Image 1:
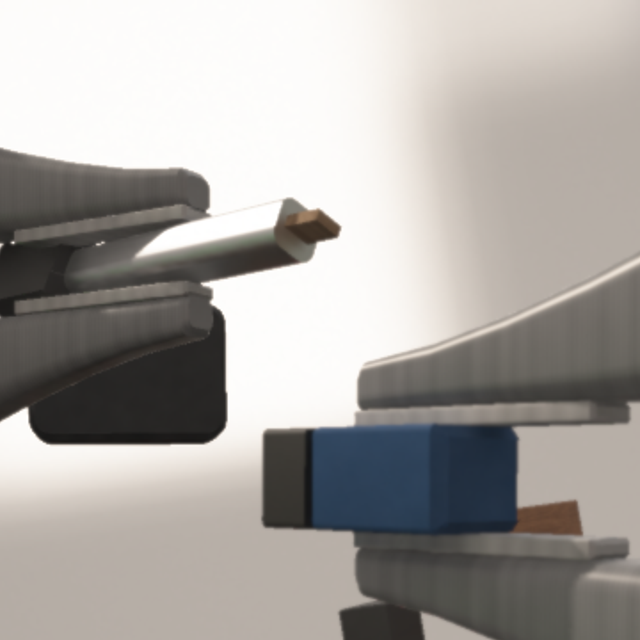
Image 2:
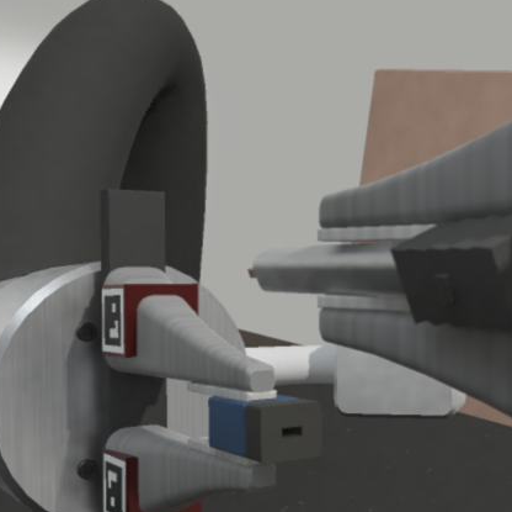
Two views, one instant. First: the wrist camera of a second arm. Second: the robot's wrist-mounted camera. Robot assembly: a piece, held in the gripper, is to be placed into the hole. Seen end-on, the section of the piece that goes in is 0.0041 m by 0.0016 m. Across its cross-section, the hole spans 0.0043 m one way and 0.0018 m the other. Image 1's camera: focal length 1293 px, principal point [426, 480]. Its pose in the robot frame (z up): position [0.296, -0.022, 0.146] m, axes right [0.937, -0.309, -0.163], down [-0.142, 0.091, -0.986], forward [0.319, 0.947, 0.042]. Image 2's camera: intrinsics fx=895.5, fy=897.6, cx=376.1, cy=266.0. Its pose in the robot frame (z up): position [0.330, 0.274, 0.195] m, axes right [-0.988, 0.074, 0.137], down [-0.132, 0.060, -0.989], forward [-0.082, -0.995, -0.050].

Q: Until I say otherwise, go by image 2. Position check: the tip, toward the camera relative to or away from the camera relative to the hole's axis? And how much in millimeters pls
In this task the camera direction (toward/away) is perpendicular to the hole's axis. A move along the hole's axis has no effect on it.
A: toward, 14.2 mm
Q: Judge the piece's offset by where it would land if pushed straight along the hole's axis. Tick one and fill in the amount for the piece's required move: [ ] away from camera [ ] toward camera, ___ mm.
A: Away from camera, 14.2 mm
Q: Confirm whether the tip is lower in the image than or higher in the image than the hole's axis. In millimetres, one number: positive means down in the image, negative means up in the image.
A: -28.0
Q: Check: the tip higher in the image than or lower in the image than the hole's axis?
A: higher
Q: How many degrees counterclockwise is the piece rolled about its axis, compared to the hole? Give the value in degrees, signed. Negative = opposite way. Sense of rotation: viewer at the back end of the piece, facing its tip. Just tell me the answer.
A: 23.0
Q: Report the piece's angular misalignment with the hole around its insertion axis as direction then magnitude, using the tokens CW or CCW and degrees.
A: CCW 23.0
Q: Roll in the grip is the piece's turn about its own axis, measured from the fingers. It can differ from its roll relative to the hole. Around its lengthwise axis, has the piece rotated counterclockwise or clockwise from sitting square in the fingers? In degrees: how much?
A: counterclockwise, 23.0°
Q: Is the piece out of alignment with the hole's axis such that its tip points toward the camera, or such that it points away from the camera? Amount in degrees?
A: toward, 1.5°
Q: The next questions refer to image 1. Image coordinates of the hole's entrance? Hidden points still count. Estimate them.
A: [307, 478]
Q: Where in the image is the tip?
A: [329, 223]
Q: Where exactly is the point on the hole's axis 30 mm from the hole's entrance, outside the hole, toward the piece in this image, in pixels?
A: [137, 477]
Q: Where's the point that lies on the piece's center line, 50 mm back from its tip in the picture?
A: [75, 279]
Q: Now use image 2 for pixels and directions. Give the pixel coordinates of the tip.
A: [258, 269]
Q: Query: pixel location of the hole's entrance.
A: [292, 432]
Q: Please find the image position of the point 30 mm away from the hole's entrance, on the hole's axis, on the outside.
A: [386, 454]
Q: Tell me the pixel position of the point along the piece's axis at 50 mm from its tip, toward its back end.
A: [448, 269]
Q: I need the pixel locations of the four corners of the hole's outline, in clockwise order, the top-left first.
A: [281, 428], [302, 426], [302, 435], [281, 438]
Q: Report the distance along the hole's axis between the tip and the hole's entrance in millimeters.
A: 7.7 mm
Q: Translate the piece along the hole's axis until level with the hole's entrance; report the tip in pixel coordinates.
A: [238, 270]
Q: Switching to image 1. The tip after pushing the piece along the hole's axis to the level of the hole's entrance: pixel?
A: [377, 214]
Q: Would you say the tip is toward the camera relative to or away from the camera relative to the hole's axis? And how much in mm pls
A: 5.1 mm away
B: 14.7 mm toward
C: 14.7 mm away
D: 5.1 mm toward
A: C
